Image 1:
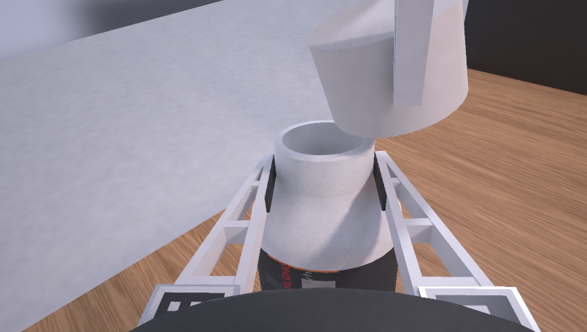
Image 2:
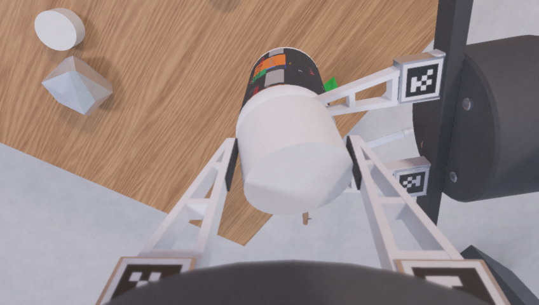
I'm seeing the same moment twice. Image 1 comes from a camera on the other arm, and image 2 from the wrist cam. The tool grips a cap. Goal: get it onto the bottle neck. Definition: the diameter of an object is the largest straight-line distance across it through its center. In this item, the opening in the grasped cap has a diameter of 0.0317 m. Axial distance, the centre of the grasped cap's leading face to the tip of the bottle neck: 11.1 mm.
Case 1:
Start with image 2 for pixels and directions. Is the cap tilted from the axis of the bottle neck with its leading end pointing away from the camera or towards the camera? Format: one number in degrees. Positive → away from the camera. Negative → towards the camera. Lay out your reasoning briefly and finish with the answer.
Leading end at [285, 134]
20 mm back along its center line: [297, 175]
If it were straight, that would be at [285, 164]
The difference has a component of 13.3 px away from the camera
At about 2.6 px/mm, that's 13.3 / 2.6 = 5.1 mm
Its rear end leans asin(5.1 / 20) = 15° that way, so its leading end points towards the camera
Answer: -15
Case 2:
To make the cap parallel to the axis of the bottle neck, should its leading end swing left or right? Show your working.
Leading end at [285, 134]
20 mm back along its center line: [297, 175]
If it were straight, that would be at [285, 164]
The difference has a component of 11.6 px right
At about 3.14 px/mm, that's 11.6 / 3.14 = 3.7 mm
Its rear end leans asin(3.7 / 20) = 11° that way, so its leading end points left
Answer: right
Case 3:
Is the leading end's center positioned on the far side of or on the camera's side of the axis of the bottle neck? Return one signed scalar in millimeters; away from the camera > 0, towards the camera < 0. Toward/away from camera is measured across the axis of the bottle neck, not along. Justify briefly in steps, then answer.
Image 2: leading end at [285, 134], bottle neck at [286, 164]
Image 1: leading end at [395, 100], bottle neck at [323, 137]
Let g be the gap along the axis, d the offset away from image 2's camera, and s the offset to the right in image 2
s ≈ -0.2 mm
In image 2 it looks -10.9 mm out along the axis: 0.54 g + 0.84 d = -10.9
In image 1 it looks 9.4 mm out along the axis: 0.92 g + 0.04 d - 0.39 s = 9.4
Solving: g = 11.0 mm, d = -20.1 mm
Answer: -20.1
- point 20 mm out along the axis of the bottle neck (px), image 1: [321, 69]
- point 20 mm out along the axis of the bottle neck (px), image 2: [286, 193]
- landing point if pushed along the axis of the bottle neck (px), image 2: [284, 121]
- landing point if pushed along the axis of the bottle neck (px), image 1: [392, 137]
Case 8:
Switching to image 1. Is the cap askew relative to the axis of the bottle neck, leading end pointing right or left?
right
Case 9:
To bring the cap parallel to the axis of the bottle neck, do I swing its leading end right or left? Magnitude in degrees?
left, 15°
